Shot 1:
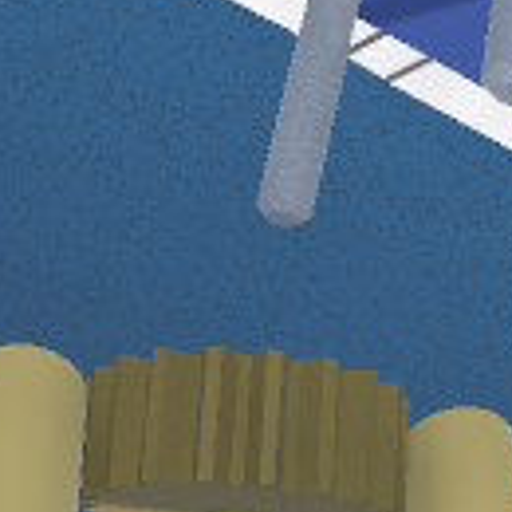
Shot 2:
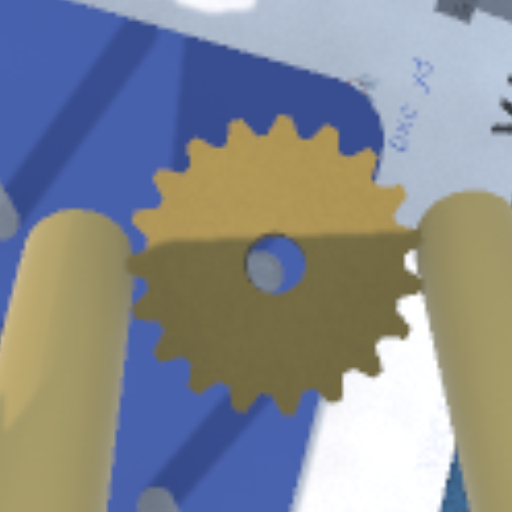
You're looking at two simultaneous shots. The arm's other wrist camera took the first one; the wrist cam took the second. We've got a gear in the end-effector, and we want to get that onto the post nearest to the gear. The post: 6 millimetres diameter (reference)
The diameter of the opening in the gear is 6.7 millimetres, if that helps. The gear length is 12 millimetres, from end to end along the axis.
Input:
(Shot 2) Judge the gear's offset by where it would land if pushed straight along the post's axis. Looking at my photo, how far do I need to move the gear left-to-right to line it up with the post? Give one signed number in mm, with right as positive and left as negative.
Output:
+0.9 mm

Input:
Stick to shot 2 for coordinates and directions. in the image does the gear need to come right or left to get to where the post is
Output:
right

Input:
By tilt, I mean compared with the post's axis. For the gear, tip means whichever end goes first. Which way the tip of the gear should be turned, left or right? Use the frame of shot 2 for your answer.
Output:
It should be turned to the left.
